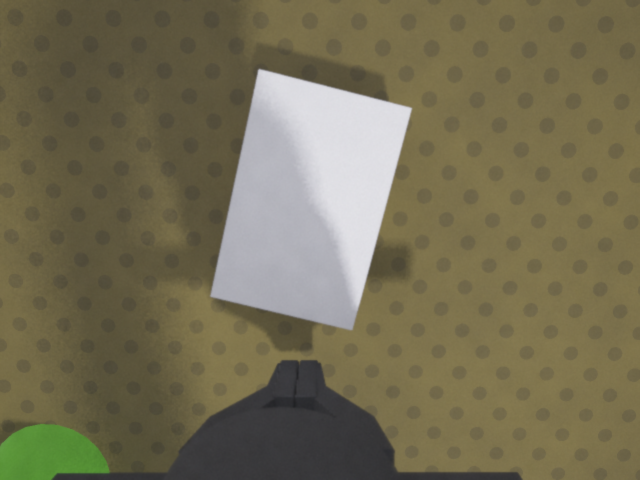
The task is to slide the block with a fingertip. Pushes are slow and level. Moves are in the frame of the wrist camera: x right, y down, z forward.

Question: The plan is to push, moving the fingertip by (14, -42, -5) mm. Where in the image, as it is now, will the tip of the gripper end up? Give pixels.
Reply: (332, 292)

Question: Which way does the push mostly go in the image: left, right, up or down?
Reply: up

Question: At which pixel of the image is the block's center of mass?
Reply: (309, 204)

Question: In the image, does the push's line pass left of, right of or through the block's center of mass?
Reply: Right of it

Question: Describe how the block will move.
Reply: It slides, and turns counterclockwise by about 15° (seen from above).
